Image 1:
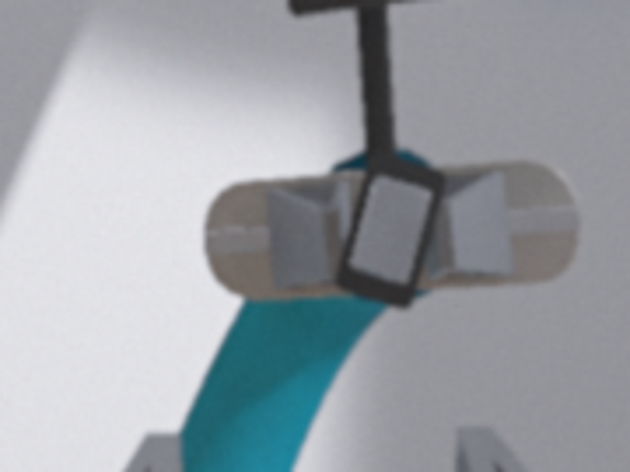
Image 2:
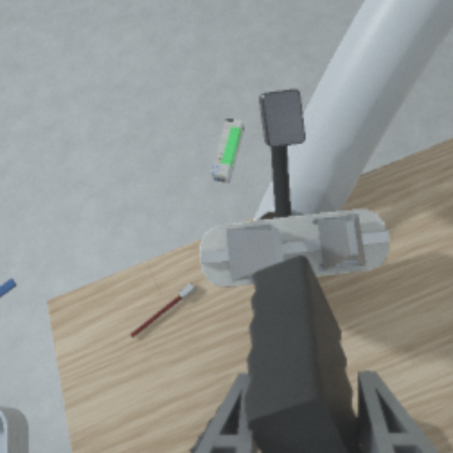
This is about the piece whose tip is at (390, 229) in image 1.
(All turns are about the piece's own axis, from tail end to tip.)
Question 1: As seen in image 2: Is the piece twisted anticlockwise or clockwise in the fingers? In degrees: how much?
21° anticlockwise
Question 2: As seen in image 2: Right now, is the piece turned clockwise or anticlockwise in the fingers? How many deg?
21° anticlockwise
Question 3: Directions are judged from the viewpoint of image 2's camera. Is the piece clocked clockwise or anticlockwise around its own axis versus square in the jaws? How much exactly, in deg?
21° anticlockwise
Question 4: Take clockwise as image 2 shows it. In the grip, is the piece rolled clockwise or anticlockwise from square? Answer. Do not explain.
anticlockwise
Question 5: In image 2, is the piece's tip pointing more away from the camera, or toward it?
away
